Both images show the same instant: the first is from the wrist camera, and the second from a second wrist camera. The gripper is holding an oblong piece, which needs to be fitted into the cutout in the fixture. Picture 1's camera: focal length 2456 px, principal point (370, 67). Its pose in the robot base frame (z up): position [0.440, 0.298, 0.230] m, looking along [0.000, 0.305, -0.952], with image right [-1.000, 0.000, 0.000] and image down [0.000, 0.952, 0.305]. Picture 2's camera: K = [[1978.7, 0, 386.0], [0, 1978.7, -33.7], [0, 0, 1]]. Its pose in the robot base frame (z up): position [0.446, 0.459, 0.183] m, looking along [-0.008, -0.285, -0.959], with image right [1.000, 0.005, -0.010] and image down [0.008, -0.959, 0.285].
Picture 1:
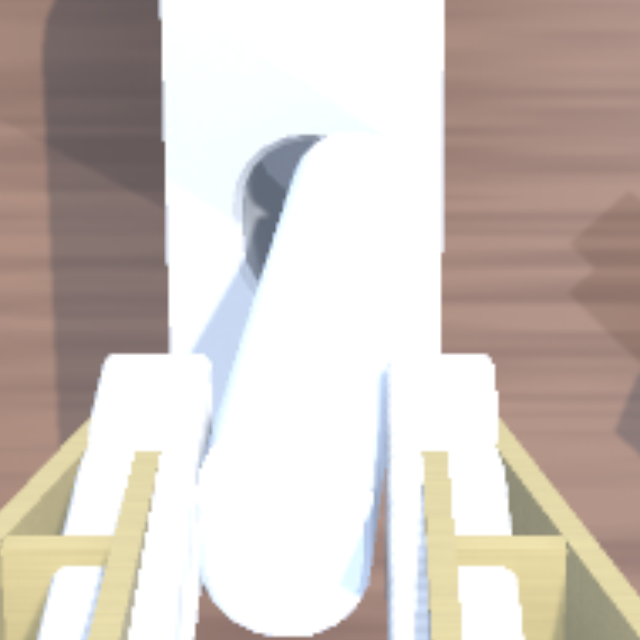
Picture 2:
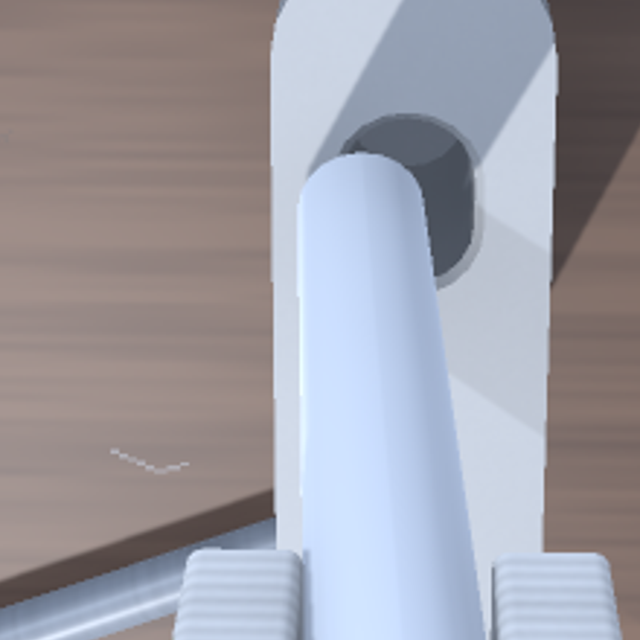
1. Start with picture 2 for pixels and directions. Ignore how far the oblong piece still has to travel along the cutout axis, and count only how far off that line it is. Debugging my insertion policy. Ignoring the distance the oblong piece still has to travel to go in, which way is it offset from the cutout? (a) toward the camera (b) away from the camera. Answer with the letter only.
b
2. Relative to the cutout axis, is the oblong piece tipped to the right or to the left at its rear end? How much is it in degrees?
Right, 3.5°
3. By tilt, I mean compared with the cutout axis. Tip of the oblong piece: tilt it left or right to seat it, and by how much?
Right by 3.5°
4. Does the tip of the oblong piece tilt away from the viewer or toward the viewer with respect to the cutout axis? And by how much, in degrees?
Toward, 3.9°
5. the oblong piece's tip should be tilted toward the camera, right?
no
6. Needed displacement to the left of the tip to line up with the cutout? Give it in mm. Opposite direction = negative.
-4
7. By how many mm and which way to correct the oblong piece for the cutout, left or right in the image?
4 mm right
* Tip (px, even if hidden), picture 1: (354, 210)
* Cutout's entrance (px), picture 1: (308, 226)
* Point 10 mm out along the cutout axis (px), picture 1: (306, 266)
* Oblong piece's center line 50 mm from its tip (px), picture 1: (311, 406)
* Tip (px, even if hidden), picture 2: (360, 227)
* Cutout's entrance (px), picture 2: (407, 205)
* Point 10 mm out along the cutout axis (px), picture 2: (407, 250)
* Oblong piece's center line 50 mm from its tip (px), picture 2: (386, 564)
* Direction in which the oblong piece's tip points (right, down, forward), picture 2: [-0.05, -0.35, 0.94]
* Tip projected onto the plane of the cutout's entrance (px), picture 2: (361, 223)
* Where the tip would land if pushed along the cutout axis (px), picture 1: (354, 207)
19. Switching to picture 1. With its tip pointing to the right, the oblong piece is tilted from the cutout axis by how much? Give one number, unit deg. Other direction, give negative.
3.6
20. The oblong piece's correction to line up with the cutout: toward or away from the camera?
Away
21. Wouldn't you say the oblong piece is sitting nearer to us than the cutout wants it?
Yes
